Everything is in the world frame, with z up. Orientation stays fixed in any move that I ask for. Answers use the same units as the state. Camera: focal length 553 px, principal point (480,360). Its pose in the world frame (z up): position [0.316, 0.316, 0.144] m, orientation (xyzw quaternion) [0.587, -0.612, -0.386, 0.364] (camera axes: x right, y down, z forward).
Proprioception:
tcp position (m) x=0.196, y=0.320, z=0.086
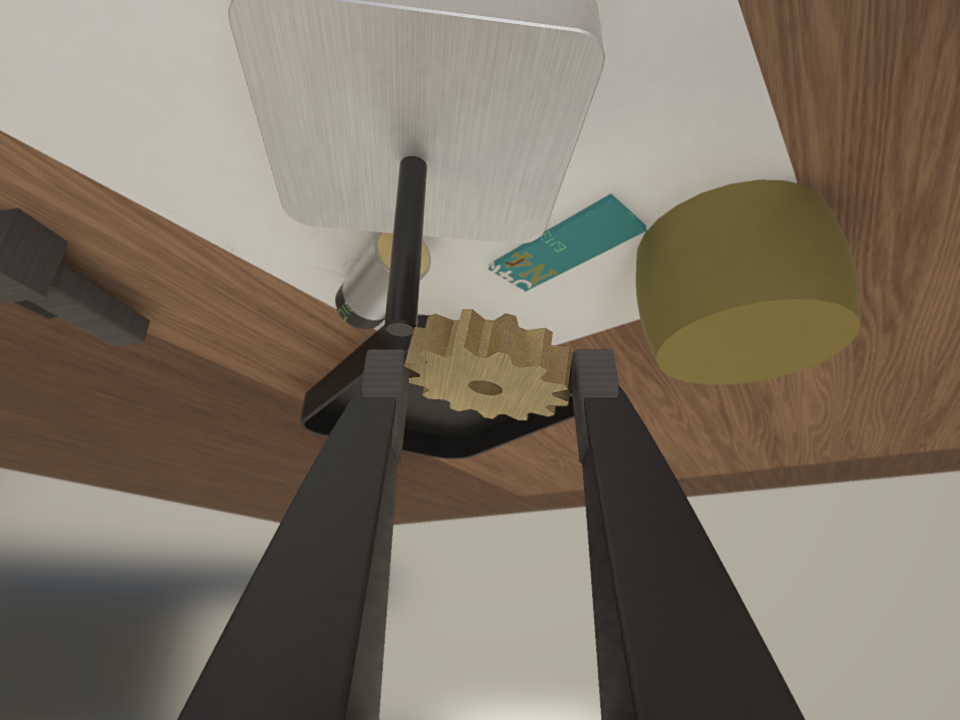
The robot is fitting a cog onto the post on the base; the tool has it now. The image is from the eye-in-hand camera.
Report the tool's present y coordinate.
0.320 m

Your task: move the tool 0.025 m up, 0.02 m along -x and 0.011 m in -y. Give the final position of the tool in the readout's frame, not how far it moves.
x=0.176, y=0.309, z=0.111

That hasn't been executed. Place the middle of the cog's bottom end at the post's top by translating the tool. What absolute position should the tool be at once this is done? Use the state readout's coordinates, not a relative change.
x=0.200, y=0.342, z=0.081
